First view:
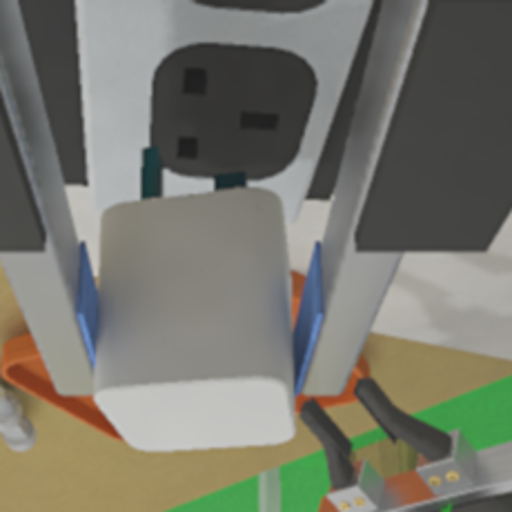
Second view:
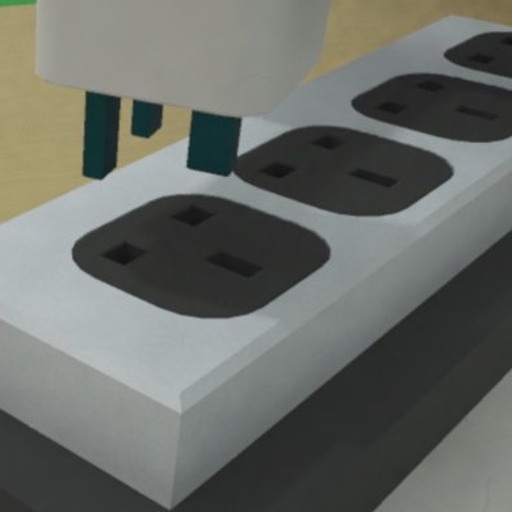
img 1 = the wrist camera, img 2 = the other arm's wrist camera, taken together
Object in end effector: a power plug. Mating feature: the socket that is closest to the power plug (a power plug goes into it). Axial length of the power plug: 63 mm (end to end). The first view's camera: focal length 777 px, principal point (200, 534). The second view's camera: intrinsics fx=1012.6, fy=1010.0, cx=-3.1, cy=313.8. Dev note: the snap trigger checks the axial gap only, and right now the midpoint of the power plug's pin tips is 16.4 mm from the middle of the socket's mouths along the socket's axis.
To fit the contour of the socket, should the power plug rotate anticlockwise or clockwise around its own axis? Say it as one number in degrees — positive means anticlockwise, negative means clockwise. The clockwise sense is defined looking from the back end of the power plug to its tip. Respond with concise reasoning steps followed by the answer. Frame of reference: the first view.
Across its tip, its midline runs from (155, 186) to (246, 174)
Matched to the socket, that would run from (154, 177) to (246, 183)
So it's rolled about 16° anticlockwise
Answer: -16

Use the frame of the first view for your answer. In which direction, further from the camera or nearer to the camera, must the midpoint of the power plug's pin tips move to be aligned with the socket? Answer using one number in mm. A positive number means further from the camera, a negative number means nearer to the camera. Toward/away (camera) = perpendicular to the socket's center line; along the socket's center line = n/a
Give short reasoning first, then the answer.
The first view: tip at (200, 180), socket at (229, 120)
The second view: tip at (171, 162), socket at (201, 249)
Let g be the gap along the axis, d the offset away from the first view's camera, and s the offset to the right in the first view
s ≈ -7.3 mm
In the first view it looks 13.0 mm out along the axis: 0.75 g + 0.66 d + 0.01 s = 13.0
In the second view it looks 15.4 mm out along the axis: 0.88 g - 0.42 d - 0.2 s = 15.4
Solving: g = 16.4 mm, d = 1.2 mm
Answer: -1.2

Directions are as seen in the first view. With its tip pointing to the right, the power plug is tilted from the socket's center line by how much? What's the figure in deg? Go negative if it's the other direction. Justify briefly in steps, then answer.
Tip at (200, 180)
50 mm back along its center line: (200, 366)
If it were straight, that would be at (200, 366)
The difference has a component of 0.0 px to the right
At about 4.29 px/mm, that's 0.0 / 4.29 = 0.0 mm
Its back end leans asin(0.0 / 50) = 0° that way
Answer: 0

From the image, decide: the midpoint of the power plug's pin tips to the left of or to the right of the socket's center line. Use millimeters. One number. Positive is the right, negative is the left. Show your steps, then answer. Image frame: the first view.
Tip at (200, 180), socket at (229, 120)
Gap along the axis ≈ 16.4 mm
Pushed straight in, it lands at (200, 124)
Its miss has a component of 29.0 px to the left
Scale that way ≈ 3.97 px/mm
Offset = 29.0 / 3.97 = 7.3 mm
Answer: -7.3
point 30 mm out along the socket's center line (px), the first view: (230, 225)
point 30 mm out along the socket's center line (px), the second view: (218, 97)
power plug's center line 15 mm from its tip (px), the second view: (178, 83)
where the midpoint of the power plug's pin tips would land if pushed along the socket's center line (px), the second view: (164, 240)
